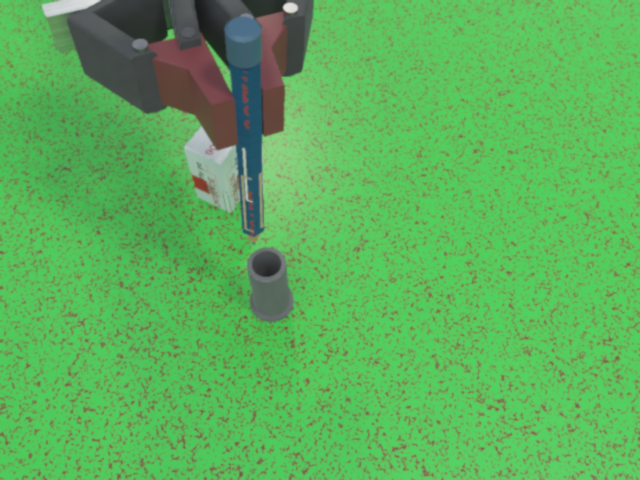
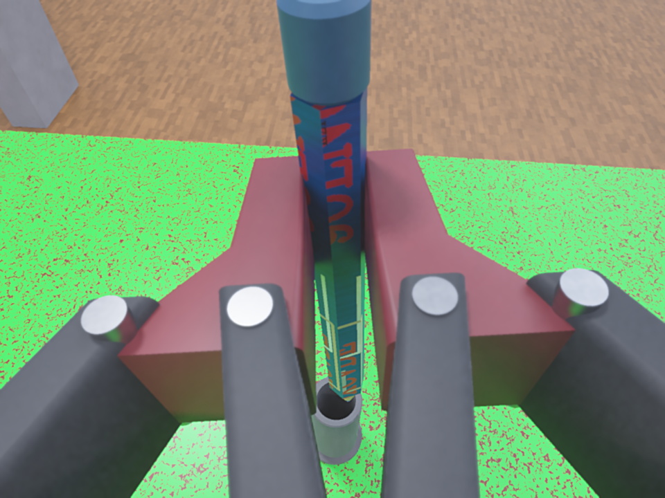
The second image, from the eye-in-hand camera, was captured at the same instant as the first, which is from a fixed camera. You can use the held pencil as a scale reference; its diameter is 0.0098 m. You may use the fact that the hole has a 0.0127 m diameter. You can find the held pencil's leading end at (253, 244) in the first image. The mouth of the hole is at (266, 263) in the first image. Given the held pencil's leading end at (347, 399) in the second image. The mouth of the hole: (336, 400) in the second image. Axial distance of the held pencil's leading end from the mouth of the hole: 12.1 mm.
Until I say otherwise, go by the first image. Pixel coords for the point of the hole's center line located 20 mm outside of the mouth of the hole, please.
(263, 240)
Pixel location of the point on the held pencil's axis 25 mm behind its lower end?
(252, 210)
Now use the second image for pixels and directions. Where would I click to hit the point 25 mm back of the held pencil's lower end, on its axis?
(345, 363)
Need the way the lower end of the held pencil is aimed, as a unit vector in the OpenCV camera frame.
[0.05, 0.62, 0.78]
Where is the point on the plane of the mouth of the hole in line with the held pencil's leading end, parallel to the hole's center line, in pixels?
(346, 413)
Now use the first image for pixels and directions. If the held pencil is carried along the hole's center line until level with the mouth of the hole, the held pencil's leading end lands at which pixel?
(256, 258)
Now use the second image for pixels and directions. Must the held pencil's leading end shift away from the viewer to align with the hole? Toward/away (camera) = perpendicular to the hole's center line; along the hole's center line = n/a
yes
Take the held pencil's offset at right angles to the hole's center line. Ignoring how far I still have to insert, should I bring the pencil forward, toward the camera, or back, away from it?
I should bring it back.
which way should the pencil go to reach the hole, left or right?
left
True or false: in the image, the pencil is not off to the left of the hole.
True
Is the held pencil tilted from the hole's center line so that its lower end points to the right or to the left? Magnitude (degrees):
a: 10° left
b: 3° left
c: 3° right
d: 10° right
c
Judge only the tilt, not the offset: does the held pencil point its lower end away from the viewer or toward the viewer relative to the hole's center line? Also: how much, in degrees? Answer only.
0°
